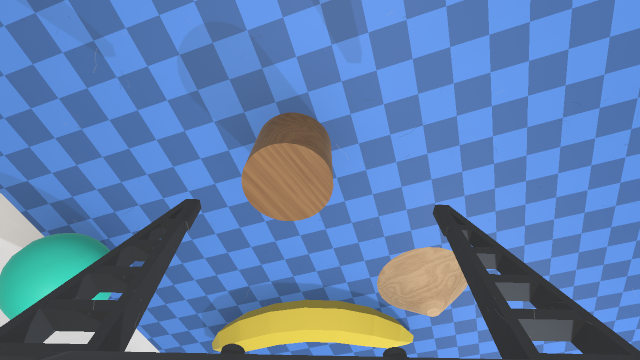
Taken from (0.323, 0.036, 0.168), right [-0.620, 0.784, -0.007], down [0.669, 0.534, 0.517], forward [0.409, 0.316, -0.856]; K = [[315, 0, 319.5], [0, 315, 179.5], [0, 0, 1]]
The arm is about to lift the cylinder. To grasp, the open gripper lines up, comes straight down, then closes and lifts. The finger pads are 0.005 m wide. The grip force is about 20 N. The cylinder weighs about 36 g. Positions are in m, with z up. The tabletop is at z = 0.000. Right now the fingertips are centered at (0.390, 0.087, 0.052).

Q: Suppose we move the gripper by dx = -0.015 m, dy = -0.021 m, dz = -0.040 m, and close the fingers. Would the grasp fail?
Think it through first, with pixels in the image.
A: Open fingertips: (202, 119) and (404, 124)
Their height above the table: 0.012 m
Way in: clear.
The fingers overlap it by 0.029 m from their tips.
They meet a corner or a slope.
That's too steep for friction to hold.
Answer: Yes
